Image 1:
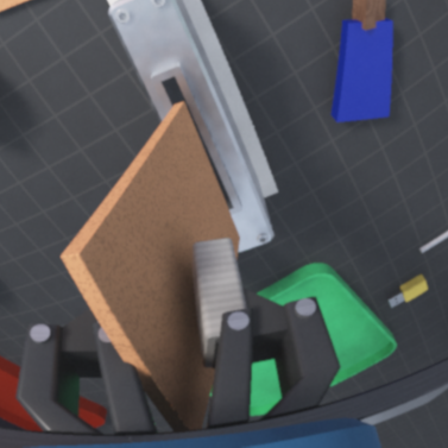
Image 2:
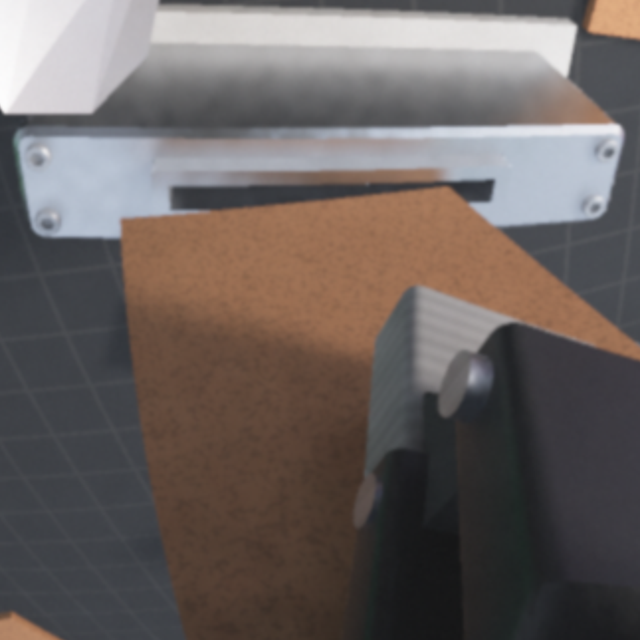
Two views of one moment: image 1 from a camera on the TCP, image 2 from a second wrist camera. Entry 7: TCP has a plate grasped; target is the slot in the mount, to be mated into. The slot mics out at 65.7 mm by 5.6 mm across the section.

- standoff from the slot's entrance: 0.006 m

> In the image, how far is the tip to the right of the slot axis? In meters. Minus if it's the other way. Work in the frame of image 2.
-0.009

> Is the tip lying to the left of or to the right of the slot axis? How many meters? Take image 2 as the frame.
left, 0.009 m
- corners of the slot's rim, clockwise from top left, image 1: (160, 81), (174, 76), (234, 208), (221, 212)
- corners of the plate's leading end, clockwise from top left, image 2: (119, 217), (447, 186), (446, 205), (122, 238)
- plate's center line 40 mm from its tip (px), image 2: (364, 330)
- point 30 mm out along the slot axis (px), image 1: (203, 191)

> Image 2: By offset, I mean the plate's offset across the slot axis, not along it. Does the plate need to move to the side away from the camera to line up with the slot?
Yes

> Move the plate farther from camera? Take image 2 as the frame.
Yes
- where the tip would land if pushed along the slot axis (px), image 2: (289, 197)
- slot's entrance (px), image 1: (200, 150)
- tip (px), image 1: (209, 175)
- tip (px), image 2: (292, 213)
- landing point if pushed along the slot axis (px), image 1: (208, 168)

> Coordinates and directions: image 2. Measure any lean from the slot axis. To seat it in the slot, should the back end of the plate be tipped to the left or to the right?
left

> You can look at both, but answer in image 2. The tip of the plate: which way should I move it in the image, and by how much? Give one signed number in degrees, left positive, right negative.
-10°
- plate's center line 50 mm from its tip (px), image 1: (185, 248)
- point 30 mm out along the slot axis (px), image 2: (364, 293)

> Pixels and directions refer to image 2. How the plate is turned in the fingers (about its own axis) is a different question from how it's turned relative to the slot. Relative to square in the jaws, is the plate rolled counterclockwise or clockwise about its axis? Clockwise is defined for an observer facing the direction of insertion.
counterclockwise
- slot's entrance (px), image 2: (336, 196)

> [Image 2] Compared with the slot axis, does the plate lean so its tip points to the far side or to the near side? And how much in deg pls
far side, 6 degrees

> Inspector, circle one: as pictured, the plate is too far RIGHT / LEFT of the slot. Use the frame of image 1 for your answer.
Right

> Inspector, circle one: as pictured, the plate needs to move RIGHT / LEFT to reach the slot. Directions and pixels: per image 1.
Left

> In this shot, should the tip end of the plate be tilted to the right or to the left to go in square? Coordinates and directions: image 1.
It should be tilted to the left.

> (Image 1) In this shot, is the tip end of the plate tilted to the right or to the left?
It's tilted to the right.
